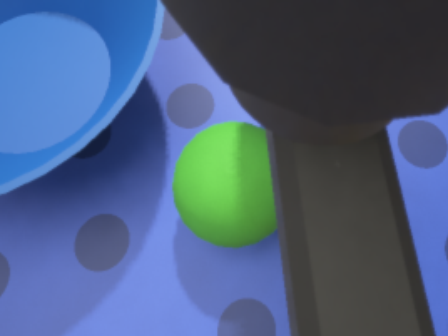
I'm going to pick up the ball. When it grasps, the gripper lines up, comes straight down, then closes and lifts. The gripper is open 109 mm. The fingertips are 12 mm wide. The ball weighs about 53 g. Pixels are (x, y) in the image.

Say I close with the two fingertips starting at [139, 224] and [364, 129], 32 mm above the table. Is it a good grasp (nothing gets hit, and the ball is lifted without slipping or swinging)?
Yes
